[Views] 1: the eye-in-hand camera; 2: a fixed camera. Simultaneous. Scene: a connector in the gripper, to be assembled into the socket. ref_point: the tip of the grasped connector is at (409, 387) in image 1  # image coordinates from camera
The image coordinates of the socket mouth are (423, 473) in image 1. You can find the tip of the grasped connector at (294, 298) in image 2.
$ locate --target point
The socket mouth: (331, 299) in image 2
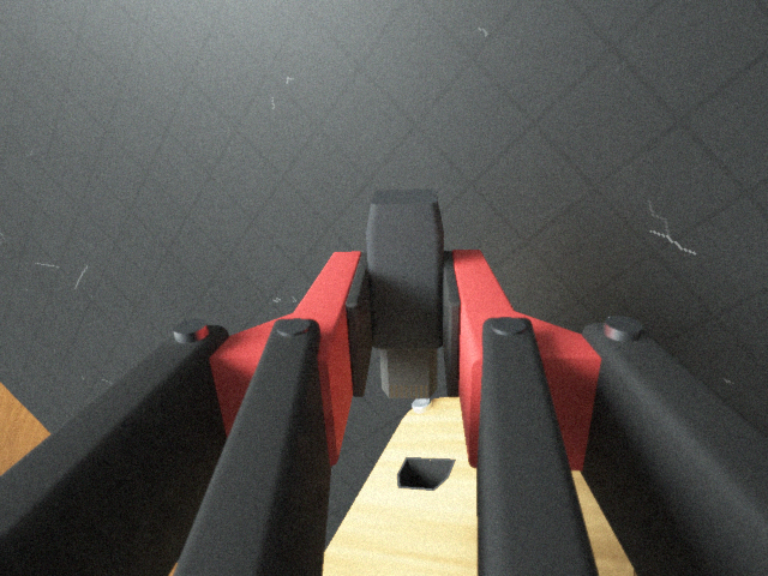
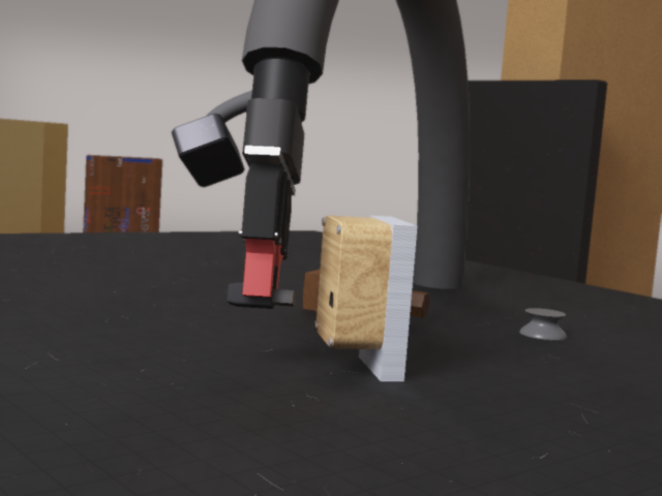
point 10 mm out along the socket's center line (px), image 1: (411, 442)
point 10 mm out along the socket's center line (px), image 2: (317, 298)
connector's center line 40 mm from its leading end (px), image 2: (239, 294)
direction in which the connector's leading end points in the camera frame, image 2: [0.99, 0.06, -0.09]
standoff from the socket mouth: 26.1 mm
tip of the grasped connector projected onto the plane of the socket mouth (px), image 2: (330, 299)
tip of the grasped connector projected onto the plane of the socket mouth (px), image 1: (440, 471)
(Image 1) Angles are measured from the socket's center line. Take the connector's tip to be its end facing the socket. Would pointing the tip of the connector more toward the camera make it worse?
No
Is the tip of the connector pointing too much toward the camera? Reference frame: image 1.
No
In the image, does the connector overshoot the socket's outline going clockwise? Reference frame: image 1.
No.
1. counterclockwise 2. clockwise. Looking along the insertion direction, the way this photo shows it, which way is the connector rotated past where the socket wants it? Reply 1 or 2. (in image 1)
1
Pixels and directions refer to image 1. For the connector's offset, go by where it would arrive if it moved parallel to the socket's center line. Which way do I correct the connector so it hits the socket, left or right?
left
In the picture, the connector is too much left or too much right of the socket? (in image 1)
Too much right
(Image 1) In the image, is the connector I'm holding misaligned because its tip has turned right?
No
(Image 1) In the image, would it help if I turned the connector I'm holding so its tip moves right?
Yes
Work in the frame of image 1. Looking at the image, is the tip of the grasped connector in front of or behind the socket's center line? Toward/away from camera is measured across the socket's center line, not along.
in front
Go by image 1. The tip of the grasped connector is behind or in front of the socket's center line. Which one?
in front
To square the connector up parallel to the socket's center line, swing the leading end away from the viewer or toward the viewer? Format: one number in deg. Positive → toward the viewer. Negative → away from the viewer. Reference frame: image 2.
-17
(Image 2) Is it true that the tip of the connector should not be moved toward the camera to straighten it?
Yes
